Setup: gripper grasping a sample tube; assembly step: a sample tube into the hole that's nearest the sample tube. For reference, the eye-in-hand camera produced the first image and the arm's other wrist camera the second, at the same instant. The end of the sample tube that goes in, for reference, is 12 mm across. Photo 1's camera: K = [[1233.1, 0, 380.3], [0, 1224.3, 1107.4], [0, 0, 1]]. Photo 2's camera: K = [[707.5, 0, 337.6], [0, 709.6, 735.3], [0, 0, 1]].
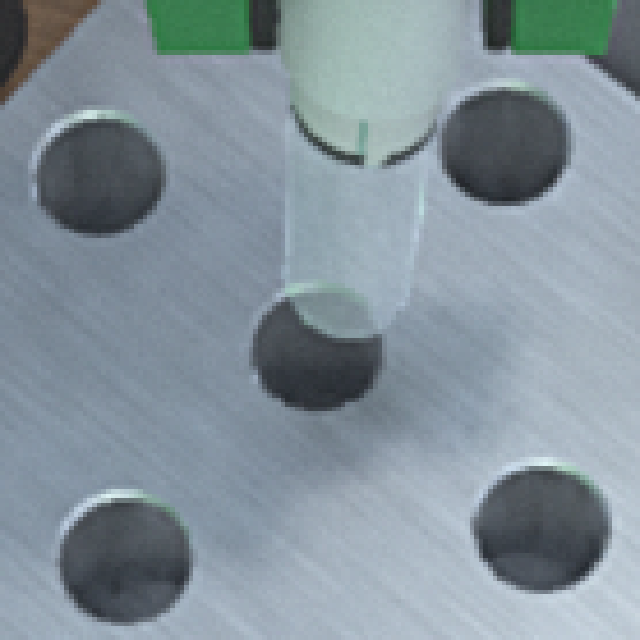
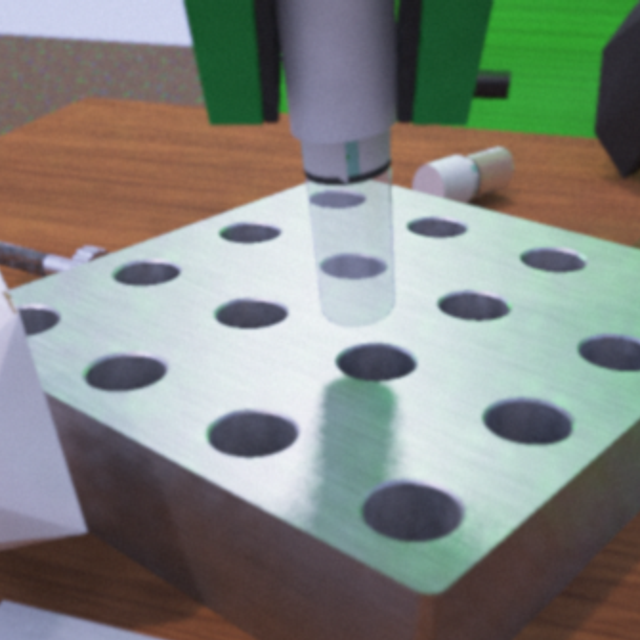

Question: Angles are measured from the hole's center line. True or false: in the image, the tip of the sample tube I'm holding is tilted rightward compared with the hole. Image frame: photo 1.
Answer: False

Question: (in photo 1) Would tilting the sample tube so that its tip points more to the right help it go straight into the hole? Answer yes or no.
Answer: yes

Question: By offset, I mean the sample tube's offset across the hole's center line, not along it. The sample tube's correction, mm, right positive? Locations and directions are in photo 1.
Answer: -3.2 mm

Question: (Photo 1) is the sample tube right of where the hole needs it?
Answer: yes

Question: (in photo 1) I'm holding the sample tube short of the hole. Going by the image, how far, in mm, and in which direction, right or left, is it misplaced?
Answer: 3.2 mm, right

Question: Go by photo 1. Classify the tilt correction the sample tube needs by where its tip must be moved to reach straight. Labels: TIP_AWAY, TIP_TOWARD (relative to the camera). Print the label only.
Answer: TIP_AWAY

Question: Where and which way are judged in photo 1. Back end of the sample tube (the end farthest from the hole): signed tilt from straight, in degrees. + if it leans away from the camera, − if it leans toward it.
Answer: 3°

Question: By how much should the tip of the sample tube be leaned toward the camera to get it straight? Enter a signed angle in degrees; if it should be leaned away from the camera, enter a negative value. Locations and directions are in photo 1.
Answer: -3°
